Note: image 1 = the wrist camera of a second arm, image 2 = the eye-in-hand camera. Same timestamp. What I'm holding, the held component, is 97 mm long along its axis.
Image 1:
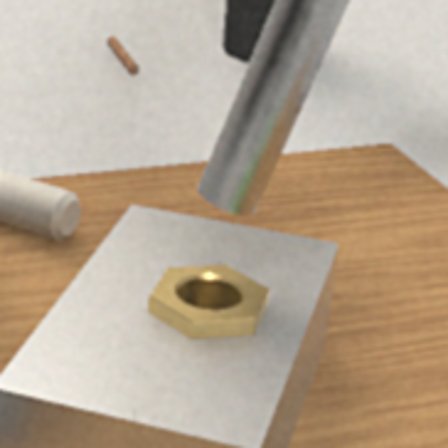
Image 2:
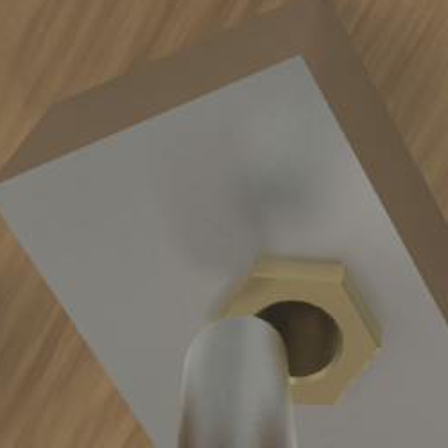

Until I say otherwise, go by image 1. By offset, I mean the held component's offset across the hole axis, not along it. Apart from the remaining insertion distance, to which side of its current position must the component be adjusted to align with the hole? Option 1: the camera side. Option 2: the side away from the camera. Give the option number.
1

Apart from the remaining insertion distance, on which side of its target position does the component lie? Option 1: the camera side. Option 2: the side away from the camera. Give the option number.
2

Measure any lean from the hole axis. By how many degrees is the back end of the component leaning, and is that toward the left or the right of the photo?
17°, toward the right.

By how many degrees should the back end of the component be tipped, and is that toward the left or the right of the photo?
17°, toward the left.

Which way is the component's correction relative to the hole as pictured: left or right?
Left

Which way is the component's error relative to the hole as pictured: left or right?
Right

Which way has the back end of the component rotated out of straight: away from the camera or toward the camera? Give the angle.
Away from the camera, 4°

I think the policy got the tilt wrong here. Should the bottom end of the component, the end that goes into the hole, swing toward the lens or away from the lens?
away

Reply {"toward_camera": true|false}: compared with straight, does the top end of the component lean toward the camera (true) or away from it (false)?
{"toward_camera": false}
